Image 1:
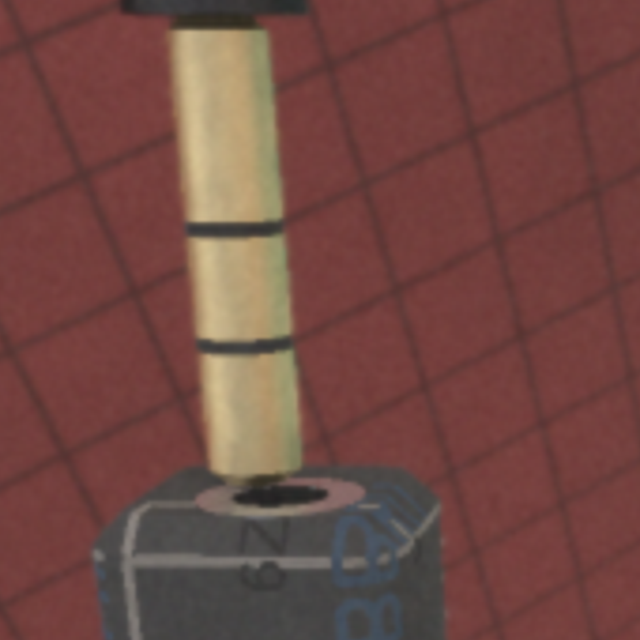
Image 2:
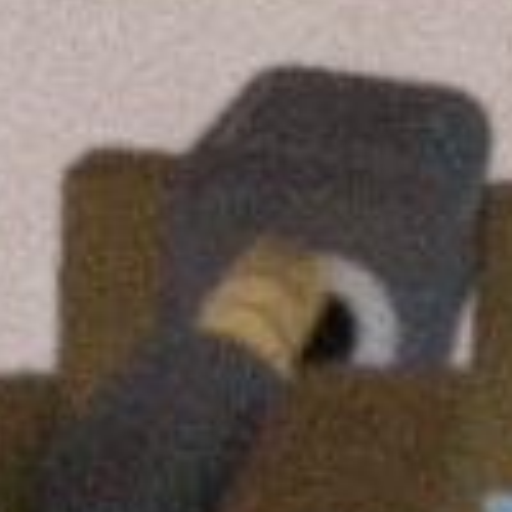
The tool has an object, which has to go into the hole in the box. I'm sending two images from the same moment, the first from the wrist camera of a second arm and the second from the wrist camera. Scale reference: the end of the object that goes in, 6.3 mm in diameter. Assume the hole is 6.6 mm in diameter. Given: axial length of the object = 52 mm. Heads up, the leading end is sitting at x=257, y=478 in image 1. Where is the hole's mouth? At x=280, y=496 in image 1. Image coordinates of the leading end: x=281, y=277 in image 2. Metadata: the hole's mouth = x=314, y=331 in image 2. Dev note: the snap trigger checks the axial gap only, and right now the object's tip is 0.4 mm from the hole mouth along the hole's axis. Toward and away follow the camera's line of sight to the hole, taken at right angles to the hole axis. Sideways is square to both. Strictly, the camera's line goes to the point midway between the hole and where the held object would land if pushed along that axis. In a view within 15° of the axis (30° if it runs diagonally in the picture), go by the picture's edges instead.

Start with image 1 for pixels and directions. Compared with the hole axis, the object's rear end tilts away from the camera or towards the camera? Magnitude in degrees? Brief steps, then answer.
If it were straight, the object would be seen about 78° from end-on
It's seen about 78° from end-on
Its rear end leans 78 - 78 = 0°
=> 0 degrees

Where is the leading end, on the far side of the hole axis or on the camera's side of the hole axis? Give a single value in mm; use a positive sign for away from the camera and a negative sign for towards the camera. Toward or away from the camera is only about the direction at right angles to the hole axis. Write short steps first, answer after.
Image 1: leading end at x=257, y=478, hole at x=280, y=496
Image 2: leading end at x=281, y=277, hole at x=314, y=331
Let g be the gap along the axis, d the offset away from image 1's camera, and s the offset to the right in image 1
s ≈ -1.5 mm
In image 1 it looks 1.3 mm out along the axis: 0.97 g + 0.23 d = 1.3
In image 2 it looks -2.4 mm out along the axis: 0.33 g - 0.77 d - 0.55 s = -2.4
Solving: g = 0.3 mm, d = 4.3 mm
=> 4.3

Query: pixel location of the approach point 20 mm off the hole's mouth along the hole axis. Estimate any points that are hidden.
x=254, y=188

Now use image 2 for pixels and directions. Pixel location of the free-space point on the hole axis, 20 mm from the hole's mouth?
x=267, y=428

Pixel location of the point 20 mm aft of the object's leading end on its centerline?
x=228, y=367

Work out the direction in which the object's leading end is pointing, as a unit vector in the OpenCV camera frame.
[0.00, -0.27, 0.96]

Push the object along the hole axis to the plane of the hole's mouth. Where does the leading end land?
x=282, y=276

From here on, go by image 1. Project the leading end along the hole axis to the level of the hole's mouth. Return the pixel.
x=257, y=483

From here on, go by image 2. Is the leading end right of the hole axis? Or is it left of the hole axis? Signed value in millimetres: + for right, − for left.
-3.8

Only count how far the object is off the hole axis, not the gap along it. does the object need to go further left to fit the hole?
no
